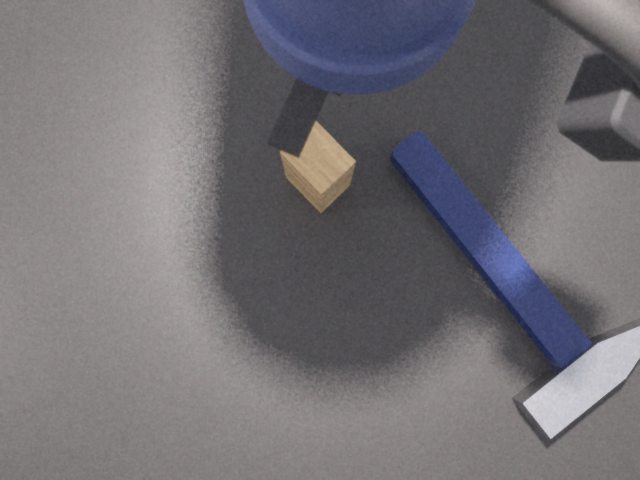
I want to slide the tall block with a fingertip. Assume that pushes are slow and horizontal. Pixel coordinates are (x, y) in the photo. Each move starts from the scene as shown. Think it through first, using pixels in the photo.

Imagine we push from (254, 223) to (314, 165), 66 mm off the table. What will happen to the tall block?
Center of mass: (317, 170)
The push is 66 mm up, and the edge of the base is 12 mm past the center of mass.
Tipping takes table friction over about 0.2, and most tables have more.
Answer: It starts to tip over.

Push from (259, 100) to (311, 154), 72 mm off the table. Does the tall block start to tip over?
Center of mass: (317, 170)
The push is 72 mm up, and the edge of the base is 15 mm past the center of mass.
Tipping takes table friction over about 0.2, and most tables have more.
Answer: Yes
